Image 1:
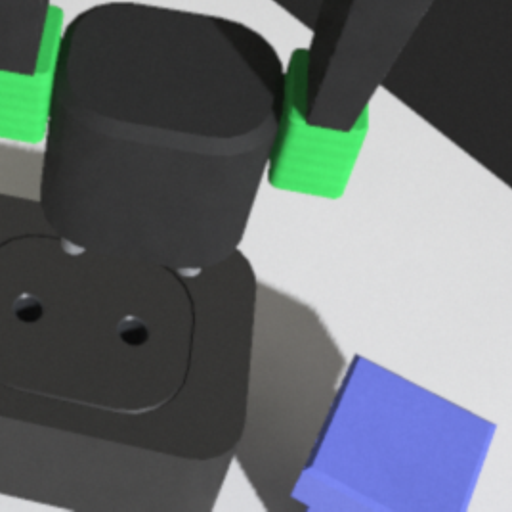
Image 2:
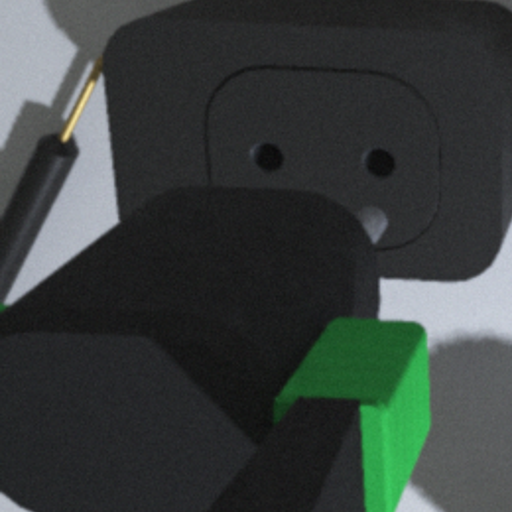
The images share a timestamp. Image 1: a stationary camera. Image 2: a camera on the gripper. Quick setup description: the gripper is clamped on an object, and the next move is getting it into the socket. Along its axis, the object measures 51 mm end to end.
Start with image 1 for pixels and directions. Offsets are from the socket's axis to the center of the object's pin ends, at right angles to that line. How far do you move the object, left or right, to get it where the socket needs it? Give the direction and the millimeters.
6.1 mm left
